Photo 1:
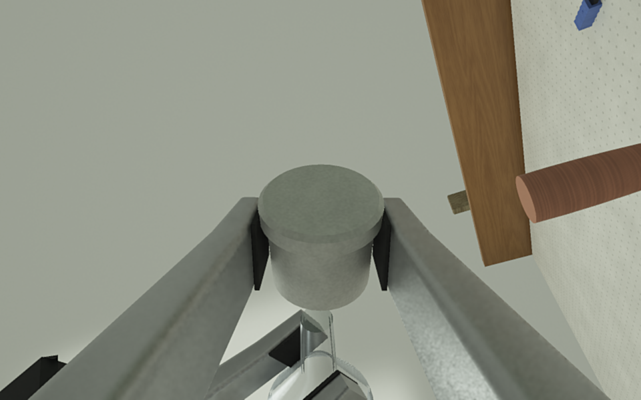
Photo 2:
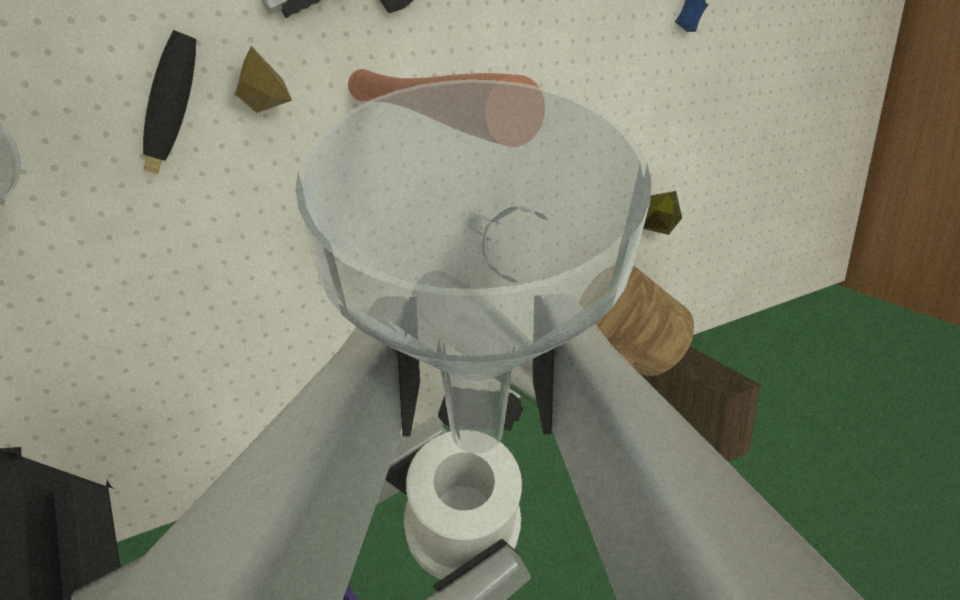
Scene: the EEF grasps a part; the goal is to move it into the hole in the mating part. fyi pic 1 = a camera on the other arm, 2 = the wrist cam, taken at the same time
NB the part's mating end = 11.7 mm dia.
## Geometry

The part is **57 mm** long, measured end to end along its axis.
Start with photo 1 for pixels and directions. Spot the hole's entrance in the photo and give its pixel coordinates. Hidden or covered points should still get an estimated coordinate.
(320, 271)

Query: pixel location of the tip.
(316, 318)

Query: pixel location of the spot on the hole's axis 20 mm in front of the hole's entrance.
(320, 320)

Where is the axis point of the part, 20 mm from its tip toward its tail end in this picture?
(318, 358)

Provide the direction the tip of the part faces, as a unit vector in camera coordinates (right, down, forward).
[-0.02, -0.81, -0.58]

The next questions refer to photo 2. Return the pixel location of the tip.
(477, 430)

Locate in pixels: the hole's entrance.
(464, 480)

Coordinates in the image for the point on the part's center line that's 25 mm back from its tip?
(475, 346)

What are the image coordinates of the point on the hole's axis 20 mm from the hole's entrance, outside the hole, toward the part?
(466, 432)

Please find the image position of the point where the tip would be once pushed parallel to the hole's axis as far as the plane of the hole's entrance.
(473, 481)

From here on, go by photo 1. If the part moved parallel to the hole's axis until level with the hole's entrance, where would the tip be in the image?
(316, 267)

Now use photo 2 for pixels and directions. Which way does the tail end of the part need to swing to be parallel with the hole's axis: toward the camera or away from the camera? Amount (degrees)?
0°

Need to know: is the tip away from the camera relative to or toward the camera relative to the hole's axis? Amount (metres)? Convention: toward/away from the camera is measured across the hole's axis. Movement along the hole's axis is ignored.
0.000 m

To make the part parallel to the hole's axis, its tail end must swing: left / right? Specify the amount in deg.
2° right

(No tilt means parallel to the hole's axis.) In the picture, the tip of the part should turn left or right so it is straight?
left

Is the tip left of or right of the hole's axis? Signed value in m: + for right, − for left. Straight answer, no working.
0.002

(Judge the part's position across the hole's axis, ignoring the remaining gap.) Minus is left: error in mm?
2 mm

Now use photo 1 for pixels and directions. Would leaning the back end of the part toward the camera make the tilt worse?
Yes

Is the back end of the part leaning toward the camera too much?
Yes

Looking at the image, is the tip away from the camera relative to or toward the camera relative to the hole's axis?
away

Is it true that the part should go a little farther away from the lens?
No
